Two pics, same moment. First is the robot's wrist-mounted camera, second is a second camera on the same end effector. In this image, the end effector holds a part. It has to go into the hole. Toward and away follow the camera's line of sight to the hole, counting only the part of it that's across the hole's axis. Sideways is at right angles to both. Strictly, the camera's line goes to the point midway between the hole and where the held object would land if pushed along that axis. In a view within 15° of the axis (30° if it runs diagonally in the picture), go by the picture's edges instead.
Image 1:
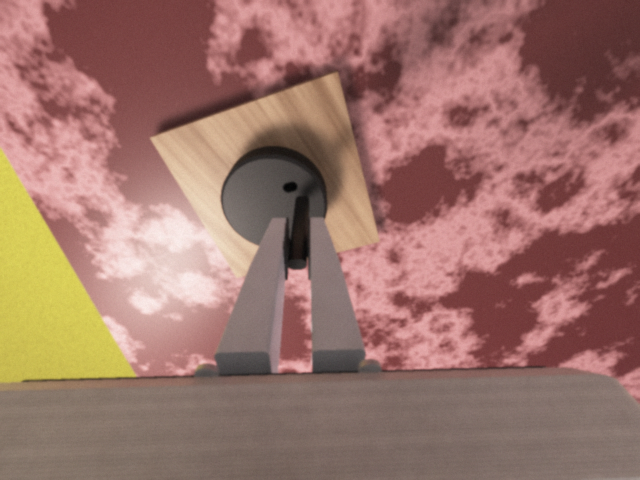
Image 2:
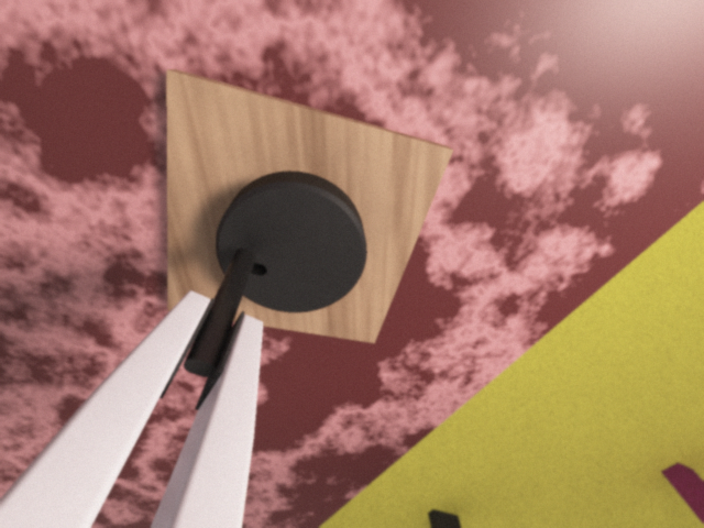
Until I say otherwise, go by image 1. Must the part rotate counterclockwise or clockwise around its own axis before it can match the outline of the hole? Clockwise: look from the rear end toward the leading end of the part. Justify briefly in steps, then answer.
Across its leading end, its midline runs from [295, 200] to [309, 200]
Matched to the hole, that would run from [295, 202] to [309, 198]
So it's rolled about 18° clockwise
=> counterclockwise
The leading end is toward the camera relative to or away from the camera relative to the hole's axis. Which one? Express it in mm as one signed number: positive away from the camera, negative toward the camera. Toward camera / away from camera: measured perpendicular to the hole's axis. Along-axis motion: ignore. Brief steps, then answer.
Image 1: leading end at [302, 200], hole at [290, 187]
Image 2: leading end at [245, 255], hole at [256, 269]
Let g be the gap along the axis, d the offset away from image 1's camera, and s the offset to the right in image 1
s ≈ 7.2 mm
In image 1 it looks 5.6 mm out along the axis: 0.43 g + 0.9 d - 0.05 s = 5.6
In image 2 it looks -3.7 mm out along the axis: 0.56 g - 0.79 d - 0.26 s = -3.7
Solving: g = 3.6 mm, d = 4.9 mm
=> 4.9
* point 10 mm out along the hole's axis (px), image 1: [288, 195]
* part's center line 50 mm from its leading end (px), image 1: [297, 258]
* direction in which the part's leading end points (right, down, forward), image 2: [-0.06, -0.52, 0.85]
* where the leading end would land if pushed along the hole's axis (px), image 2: [247, 251]
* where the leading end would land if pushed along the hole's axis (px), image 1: [302, 197]
